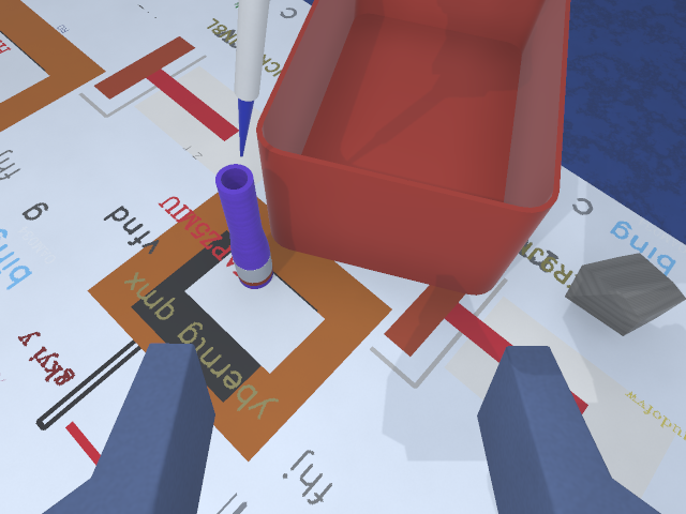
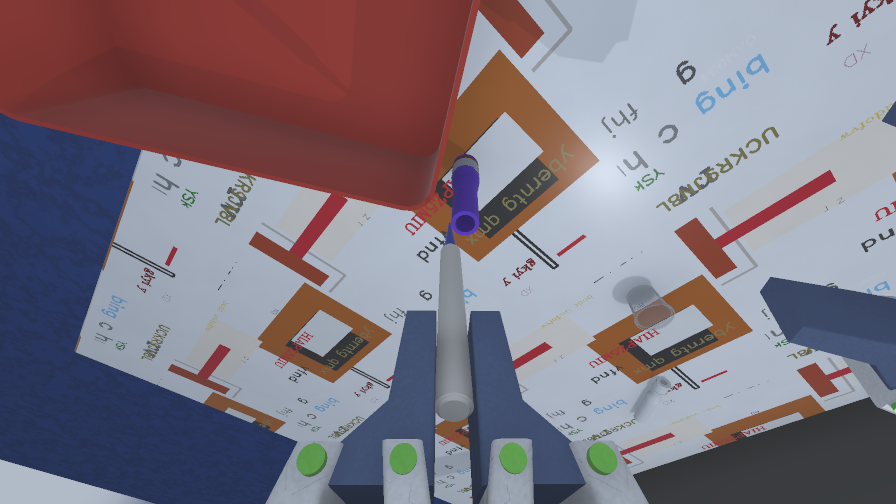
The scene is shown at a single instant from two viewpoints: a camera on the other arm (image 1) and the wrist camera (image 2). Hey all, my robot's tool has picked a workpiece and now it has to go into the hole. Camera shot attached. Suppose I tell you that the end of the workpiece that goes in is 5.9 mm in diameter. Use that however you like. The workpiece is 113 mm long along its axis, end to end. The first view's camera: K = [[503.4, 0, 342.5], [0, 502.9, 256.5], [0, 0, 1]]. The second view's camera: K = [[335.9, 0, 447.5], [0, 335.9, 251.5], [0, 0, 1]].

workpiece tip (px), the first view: x=241, y=155
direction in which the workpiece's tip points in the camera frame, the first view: [-0.23, 0.42, 0.88]
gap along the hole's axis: 4.5 mm
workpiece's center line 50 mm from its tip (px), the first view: x=249, y=57
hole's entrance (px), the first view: x=234, y=178
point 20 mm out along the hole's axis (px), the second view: x=464, y=244
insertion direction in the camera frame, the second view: [0.05, -0.57, 0.82]

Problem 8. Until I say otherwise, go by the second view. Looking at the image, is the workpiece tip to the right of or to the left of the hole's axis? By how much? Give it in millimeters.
left, 7.9 mm
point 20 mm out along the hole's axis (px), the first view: x=226, y=144

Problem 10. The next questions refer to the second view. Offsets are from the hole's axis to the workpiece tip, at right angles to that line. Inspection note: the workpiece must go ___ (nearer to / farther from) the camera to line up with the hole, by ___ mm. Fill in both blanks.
Farther from, 2.3 mm

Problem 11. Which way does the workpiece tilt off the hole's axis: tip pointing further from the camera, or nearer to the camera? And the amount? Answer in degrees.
further, 10°

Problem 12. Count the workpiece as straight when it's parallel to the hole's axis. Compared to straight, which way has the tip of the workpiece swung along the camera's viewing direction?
Away from the camera

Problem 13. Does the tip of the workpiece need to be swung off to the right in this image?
Yes.

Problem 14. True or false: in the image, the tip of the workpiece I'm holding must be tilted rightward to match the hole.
True
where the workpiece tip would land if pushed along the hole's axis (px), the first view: x=242, y=163
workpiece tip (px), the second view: x=449, y=223
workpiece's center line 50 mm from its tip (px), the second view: x=450, y=269
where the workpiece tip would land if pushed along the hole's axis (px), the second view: x=450, y=219
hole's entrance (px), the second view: x=465, y=223
